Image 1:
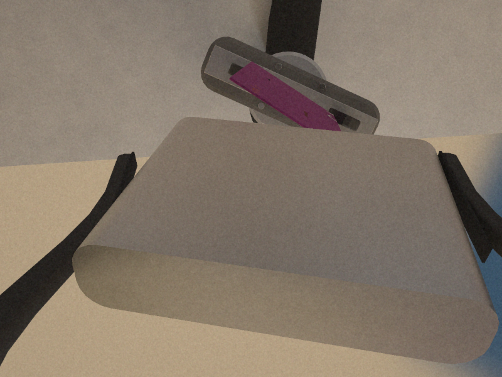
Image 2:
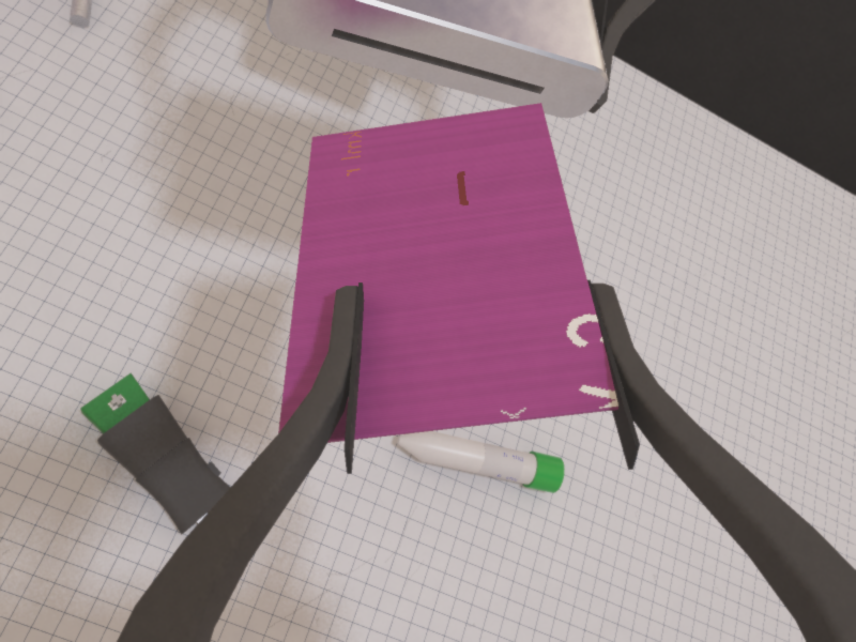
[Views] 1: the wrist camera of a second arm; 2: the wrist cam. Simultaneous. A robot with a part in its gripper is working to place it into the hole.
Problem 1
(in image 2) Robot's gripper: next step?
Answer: Tilt the part's back end 13° away from the camera, pivoting on its tip. Roll it 29° clockwise, as seen from its back end. Shift the part 5 mm right. Then slide it straight in.
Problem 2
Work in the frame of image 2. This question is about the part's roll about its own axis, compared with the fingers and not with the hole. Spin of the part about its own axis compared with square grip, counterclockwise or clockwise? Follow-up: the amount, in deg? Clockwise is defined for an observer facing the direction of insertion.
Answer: Counterclockwise, 8°
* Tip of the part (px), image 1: (292, 118)
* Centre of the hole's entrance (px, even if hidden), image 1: (298, 147)
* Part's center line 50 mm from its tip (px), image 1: (292, 98)
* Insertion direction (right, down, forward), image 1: [-0.18, 0.53, -0.83]
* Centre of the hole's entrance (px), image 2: (442, 63)
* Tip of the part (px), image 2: (425, 121)
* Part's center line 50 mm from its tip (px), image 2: (435, 269)
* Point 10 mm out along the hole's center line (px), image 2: (444, 92)
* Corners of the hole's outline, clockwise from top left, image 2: (334, 28), (544, 87), (540, 94), (331, 36)
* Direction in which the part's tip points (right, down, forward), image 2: [-0.04, -0.74, 0.67]
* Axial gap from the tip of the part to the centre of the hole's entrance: 19 mm
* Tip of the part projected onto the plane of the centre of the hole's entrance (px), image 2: (423, 64)
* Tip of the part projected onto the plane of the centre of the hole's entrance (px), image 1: (286, 140)
